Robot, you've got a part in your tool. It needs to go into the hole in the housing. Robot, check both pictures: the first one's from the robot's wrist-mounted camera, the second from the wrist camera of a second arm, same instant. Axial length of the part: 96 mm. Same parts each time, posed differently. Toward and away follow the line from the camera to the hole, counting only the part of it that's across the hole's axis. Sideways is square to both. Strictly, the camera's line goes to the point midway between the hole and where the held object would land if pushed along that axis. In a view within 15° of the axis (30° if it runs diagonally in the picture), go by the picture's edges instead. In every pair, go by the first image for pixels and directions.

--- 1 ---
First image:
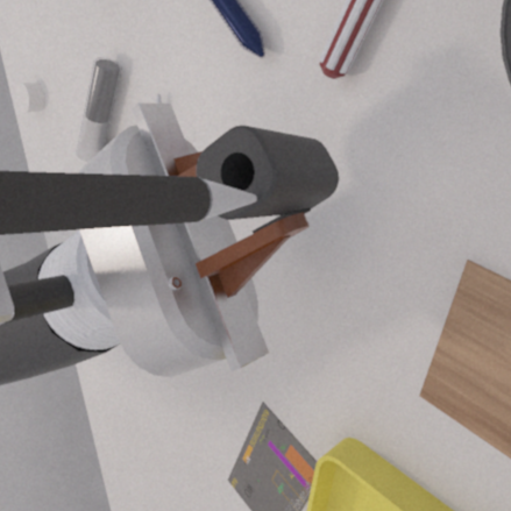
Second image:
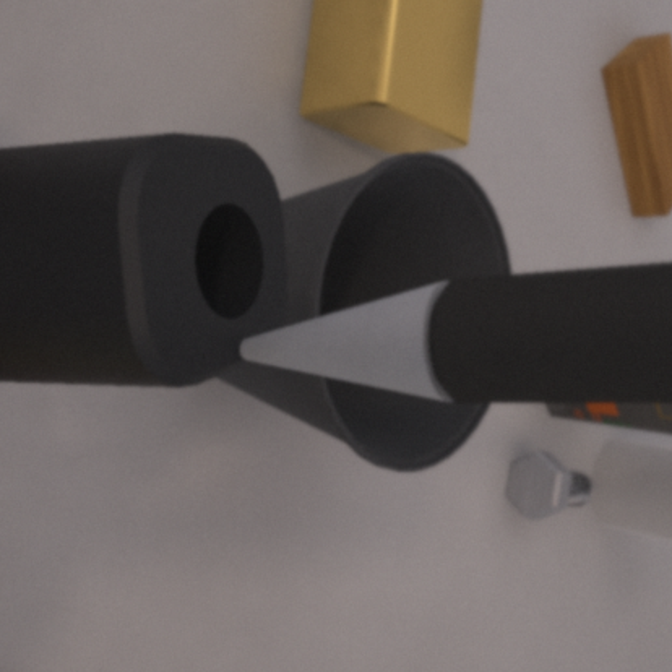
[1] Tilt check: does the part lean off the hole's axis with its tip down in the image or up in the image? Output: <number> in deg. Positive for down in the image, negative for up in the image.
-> 0

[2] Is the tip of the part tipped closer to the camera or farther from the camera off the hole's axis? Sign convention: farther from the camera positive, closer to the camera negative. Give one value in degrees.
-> -7

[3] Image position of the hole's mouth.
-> (237, 172)

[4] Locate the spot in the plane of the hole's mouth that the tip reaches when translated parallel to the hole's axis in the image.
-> (254, 198)

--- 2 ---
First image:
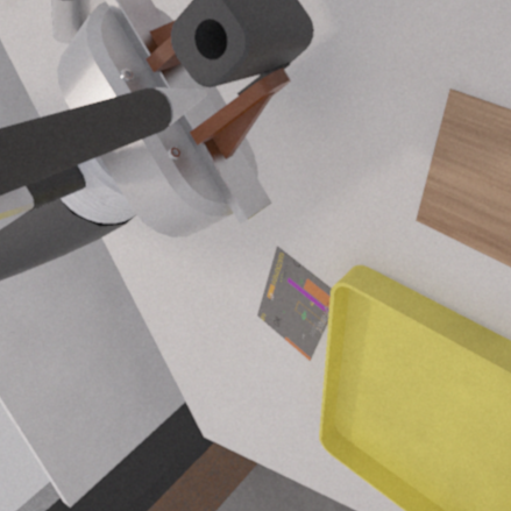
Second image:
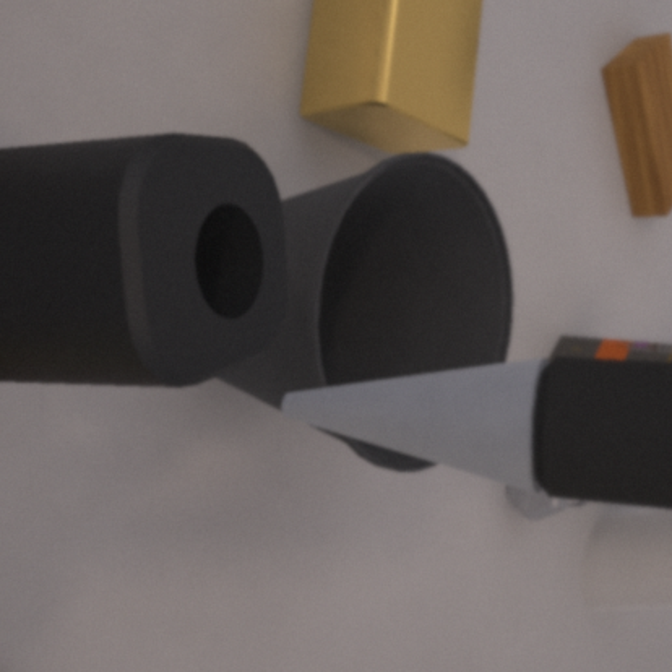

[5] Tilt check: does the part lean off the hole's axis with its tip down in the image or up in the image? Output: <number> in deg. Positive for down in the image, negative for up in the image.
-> -1

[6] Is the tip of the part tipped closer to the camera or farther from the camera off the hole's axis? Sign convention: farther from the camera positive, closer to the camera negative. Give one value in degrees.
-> +3

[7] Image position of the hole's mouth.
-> (210, 39)

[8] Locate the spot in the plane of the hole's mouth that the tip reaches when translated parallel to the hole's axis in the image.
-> (221, 88)

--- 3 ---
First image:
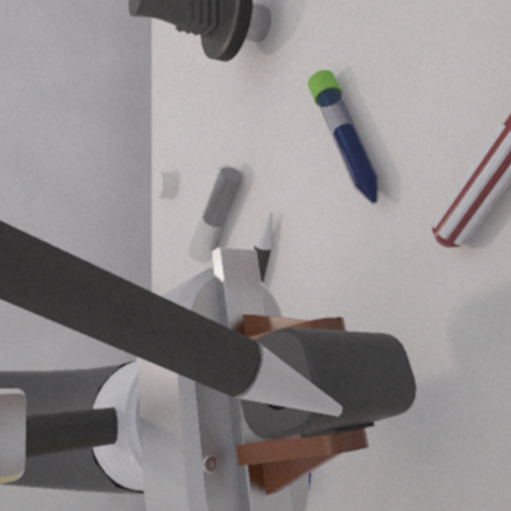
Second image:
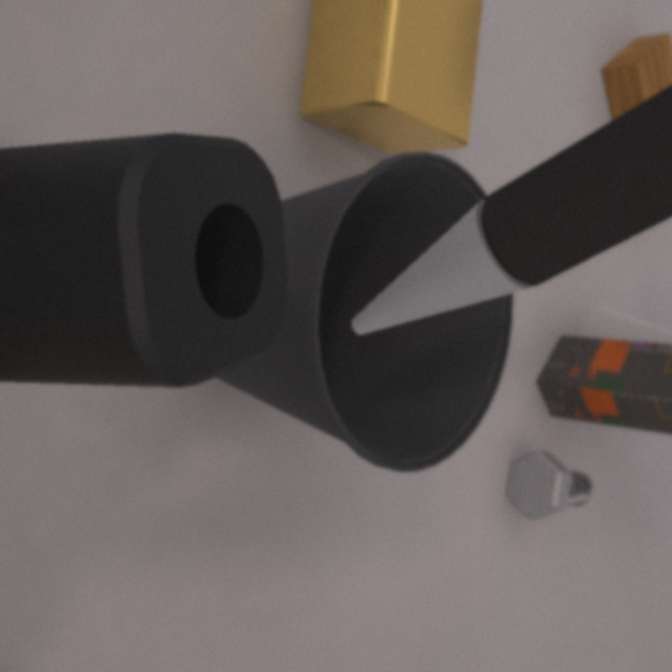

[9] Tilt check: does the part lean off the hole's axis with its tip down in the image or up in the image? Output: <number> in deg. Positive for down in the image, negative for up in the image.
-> +23

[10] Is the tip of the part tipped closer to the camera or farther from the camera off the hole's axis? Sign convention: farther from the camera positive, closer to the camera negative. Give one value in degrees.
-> -16

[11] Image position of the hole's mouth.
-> (276, 384)

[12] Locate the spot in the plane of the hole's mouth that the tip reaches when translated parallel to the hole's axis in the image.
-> (350, 409)

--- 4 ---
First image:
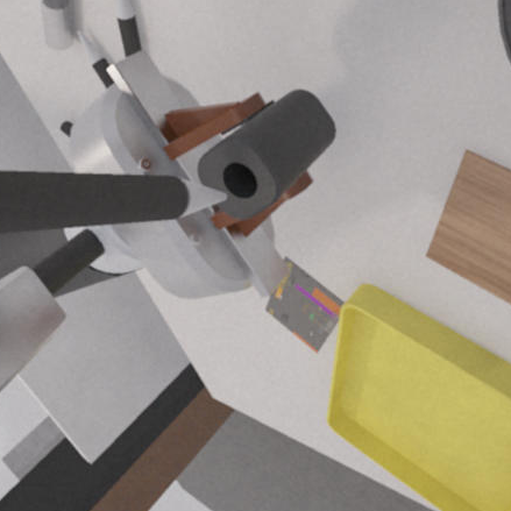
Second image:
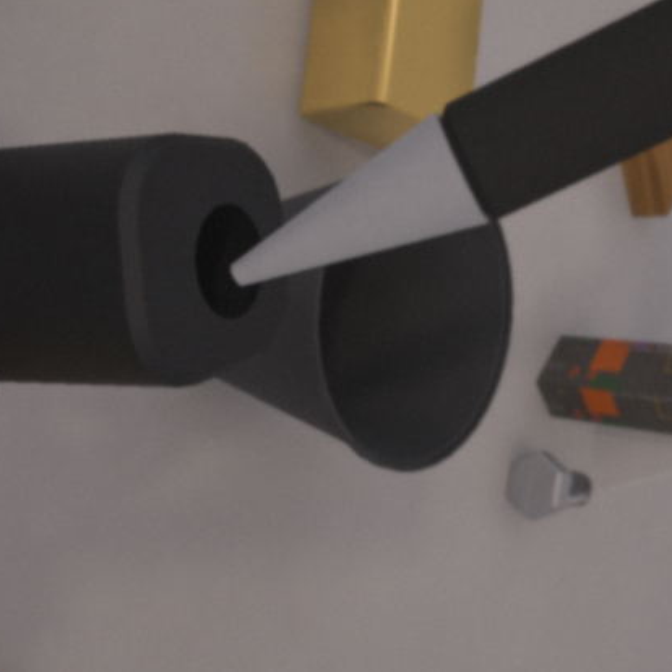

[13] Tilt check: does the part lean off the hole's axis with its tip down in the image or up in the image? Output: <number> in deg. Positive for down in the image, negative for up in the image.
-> +21

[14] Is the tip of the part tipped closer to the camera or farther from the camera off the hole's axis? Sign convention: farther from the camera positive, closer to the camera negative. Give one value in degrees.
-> +15

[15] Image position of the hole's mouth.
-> (239, 180)

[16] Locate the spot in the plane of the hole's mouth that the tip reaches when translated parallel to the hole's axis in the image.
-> (230, 190)
